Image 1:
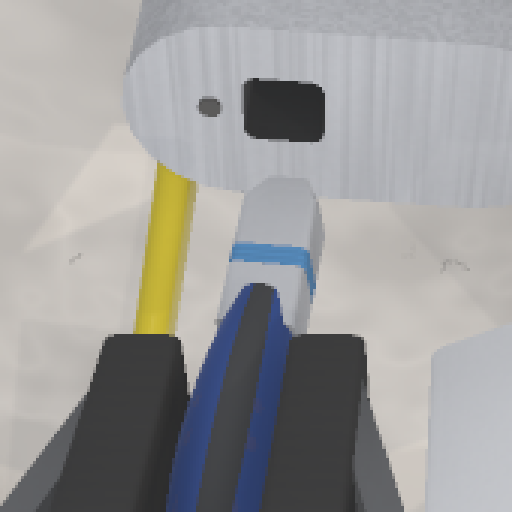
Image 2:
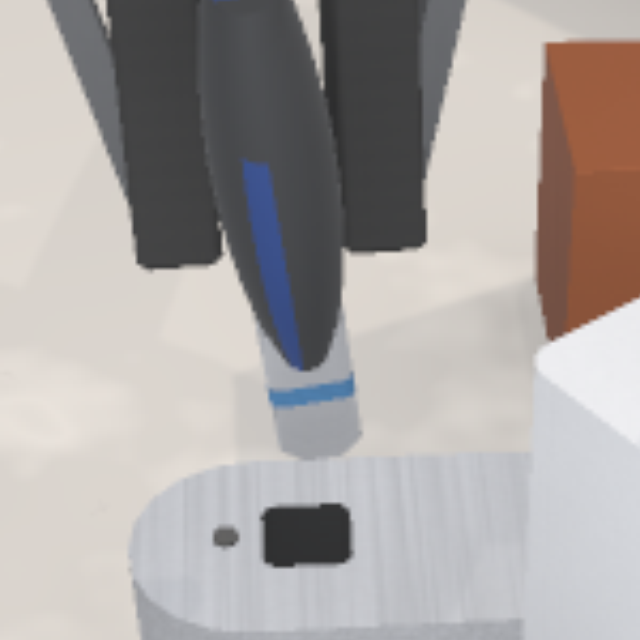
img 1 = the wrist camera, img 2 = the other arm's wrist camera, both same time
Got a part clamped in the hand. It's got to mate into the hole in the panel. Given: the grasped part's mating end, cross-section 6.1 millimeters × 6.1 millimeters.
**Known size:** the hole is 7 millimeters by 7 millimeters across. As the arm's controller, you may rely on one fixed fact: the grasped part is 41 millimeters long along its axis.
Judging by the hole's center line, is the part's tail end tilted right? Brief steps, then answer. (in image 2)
Leading end at [320, 441]
30 mm back along its center line: [266, 125]
If it were straight, that would be at [301, 82]
The difference has a component of 37.5 px left
At about 15.75 px/mm, that's 37.5 / 15.75 = 2.4 mm
Its tail end leans asin(2.4 / 30) = 5° that way, so its leading end points right
So: No
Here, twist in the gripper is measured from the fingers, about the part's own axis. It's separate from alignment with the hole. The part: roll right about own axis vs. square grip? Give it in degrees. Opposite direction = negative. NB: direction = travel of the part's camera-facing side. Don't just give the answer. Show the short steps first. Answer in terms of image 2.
Across its leading end, its midline runs from [297, 444] to [343, 437]
Square in the fingers, that would run from [297, 444] to [343, 437]
So it's rolled about 0°
So: 0
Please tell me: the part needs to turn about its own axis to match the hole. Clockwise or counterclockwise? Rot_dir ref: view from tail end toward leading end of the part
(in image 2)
Clockwise
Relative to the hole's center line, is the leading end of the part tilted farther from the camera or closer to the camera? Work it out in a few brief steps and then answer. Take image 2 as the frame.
Leading end at [320, 441]
30 mm back along its center line: [266, 125]
If it were straight, that would be at [301, 82]
The difference has a component of 36.8 px closer to the camera
At about 8.47 px/mm, that's 36.8 / 8.47 = 4.3 mm
Its tail end leans asin(4.3 / 30) = 8° that way, so its leading end points farther from the camera
So: Farther
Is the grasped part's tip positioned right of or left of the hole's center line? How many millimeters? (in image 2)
Right, 1.4 mm
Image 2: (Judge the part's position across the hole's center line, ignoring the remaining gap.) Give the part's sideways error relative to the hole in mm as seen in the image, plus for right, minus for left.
+1.4 mm
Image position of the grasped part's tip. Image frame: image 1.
[290, 189]
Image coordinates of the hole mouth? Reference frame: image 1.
[283, 111]
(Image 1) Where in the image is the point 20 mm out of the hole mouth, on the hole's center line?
[259, 289]
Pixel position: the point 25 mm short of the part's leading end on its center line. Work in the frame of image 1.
[234, 461]
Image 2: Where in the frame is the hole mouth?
[306, 535]
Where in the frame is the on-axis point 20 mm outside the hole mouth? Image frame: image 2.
[294, 327]
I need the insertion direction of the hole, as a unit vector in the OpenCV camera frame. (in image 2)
[-0.04, 0.67, 0.74]
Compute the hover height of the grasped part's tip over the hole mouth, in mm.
9.3 mm
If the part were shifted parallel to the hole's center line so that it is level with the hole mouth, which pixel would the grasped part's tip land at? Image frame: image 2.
[325, 532]
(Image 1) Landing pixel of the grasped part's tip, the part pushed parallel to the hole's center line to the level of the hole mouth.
[300, 110]
